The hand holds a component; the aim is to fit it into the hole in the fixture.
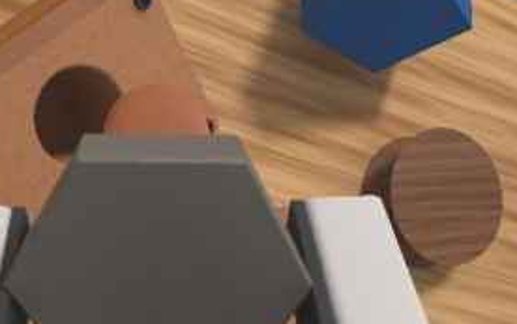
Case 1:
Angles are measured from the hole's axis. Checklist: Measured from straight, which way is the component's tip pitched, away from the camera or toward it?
The tip is pitched 30° away from the camera.

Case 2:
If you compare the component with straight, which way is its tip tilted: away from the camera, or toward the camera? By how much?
Away from the camera, 30 degrees

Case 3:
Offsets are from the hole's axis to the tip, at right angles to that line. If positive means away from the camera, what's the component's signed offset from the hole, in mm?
+0.9 mm

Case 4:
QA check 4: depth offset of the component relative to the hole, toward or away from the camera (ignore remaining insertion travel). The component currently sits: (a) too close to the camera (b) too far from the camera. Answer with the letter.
b

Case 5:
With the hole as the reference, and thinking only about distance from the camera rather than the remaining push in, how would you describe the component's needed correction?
Closer to the camera

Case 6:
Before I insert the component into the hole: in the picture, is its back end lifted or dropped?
Dropped

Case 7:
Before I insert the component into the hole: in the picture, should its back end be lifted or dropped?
Lifted

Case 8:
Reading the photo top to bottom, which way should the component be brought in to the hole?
Toward the top

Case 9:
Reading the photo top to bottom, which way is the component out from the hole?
Toward the bottom
